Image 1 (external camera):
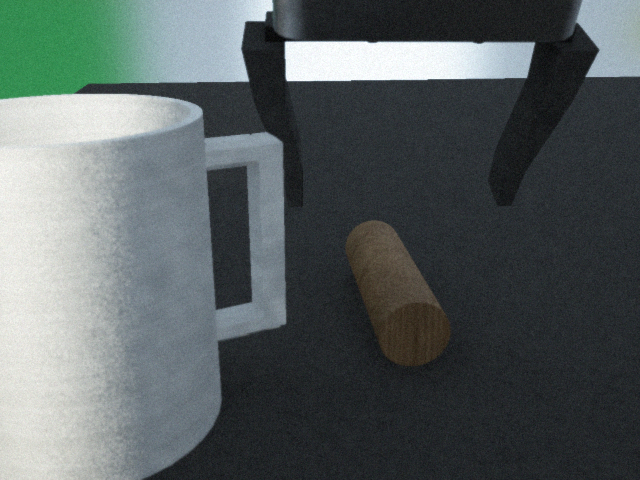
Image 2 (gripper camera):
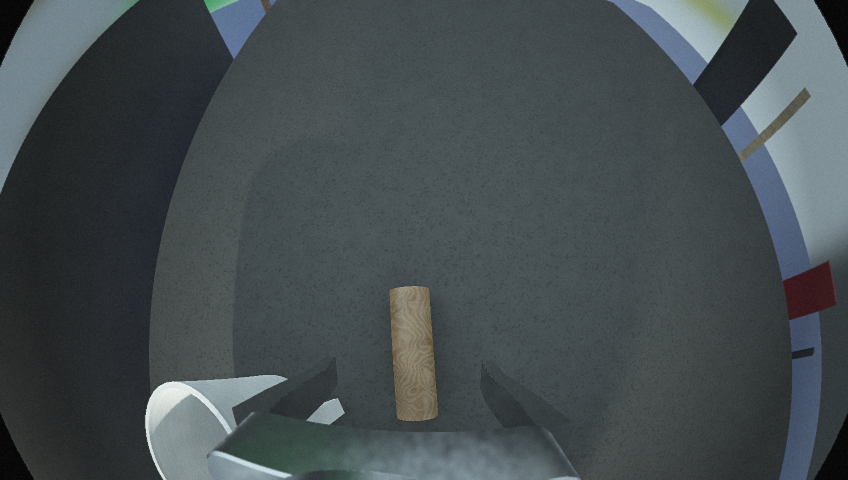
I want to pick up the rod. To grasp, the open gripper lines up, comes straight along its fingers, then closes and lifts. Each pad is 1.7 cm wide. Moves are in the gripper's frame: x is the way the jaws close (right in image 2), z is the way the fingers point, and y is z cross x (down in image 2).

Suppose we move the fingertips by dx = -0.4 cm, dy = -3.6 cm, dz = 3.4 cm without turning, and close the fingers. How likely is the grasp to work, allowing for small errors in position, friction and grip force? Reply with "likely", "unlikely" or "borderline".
unlikely

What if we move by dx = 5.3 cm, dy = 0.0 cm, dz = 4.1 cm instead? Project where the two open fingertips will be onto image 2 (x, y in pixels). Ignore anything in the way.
(432, 349) and (543, 344)

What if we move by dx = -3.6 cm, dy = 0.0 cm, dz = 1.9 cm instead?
(293, 352) and (415, 362)

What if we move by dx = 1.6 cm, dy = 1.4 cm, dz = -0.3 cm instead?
(365, 397) and (508, 396)

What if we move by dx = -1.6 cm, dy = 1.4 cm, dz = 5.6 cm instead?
(339, 355) and (444, 359)

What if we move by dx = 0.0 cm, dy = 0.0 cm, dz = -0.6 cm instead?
(333, 375) and (482, 379)

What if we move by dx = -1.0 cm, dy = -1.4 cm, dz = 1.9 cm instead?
(328, 336) and (460, 341)

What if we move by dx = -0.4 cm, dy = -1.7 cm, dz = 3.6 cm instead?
(346, 324) and (466, 327)

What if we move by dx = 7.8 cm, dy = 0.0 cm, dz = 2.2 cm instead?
(472, 359) and (585, 349)
